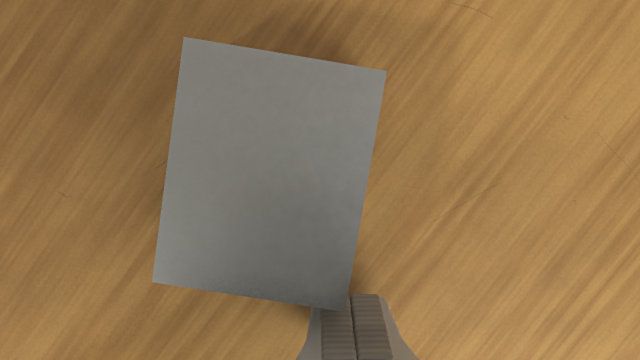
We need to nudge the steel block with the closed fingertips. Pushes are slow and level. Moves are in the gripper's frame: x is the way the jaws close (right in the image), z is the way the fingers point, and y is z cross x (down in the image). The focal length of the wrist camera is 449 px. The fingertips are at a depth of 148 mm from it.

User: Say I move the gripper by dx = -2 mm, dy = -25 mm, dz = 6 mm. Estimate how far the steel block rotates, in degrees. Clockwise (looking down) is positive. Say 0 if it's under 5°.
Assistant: -14
